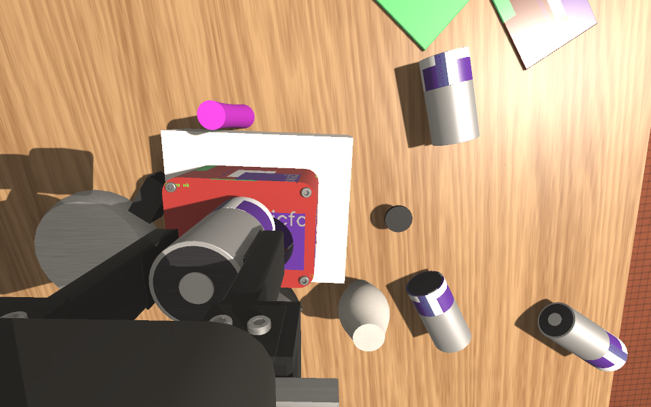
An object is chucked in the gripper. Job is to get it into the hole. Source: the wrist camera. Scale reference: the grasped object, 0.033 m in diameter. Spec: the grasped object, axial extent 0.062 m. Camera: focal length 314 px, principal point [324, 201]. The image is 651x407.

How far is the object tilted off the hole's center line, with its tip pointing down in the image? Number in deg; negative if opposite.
0.0

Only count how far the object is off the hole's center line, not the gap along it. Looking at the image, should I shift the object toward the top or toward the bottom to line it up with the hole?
Shift it toward the bottom of the image.

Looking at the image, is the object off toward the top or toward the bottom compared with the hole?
It's off toward the top of the image.

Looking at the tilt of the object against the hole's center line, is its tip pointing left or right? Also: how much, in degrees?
0.0°
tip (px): [243, 227]
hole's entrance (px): [263, 244]
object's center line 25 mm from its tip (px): [229, 245]
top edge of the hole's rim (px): [261, 215]
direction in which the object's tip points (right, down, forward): [0.01, -0.25, 0.97]
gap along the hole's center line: 1.17 cm
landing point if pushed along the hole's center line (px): [249, 220]
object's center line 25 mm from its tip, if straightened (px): [229, 245]
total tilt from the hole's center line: 0.0°
